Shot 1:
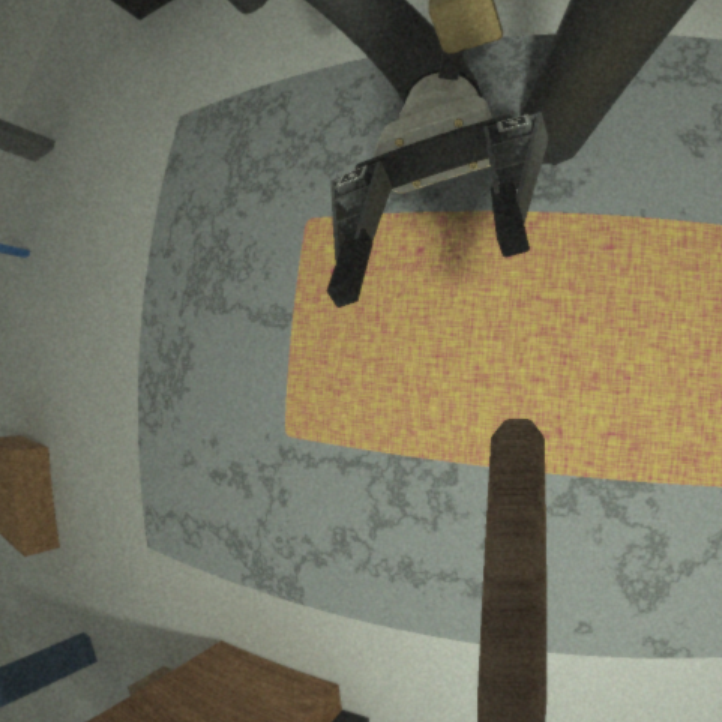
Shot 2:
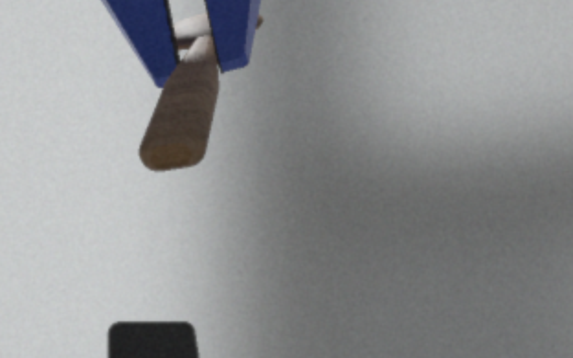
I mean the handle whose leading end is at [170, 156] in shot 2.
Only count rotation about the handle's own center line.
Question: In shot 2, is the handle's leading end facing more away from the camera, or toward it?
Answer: Toward
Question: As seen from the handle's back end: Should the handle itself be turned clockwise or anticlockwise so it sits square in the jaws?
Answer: Clockwise
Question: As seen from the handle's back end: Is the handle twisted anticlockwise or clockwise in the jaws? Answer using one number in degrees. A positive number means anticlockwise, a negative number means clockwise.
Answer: 4.2
